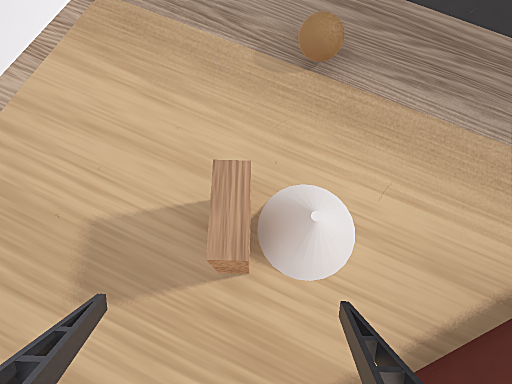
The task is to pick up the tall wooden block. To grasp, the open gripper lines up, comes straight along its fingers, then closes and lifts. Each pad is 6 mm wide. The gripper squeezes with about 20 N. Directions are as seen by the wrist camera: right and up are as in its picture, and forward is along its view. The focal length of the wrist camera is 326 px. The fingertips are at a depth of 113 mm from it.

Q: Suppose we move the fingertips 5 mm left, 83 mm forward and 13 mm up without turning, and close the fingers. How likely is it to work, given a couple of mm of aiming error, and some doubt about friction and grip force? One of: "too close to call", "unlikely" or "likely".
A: likely

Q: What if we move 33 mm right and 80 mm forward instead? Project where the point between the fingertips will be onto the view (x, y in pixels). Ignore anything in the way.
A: (293, 258)
